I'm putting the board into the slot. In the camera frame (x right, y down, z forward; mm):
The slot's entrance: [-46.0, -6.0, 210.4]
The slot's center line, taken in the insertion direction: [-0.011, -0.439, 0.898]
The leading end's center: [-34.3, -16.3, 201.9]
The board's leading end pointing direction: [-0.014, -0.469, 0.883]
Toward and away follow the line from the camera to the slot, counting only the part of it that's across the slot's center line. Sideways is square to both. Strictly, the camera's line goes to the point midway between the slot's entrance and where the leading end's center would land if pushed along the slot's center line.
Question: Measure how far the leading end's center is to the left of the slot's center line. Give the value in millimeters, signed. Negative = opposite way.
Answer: -5.1

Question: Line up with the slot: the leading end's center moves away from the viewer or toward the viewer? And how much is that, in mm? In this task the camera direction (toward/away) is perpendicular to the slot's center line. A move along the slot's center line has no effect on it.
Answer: Away, 16.7 mm

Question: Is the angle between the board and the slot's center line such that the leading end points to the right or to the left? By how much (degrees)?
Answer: Left, 1 degree

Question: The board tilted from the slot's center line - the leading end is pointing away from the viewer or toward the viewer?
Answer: Toward
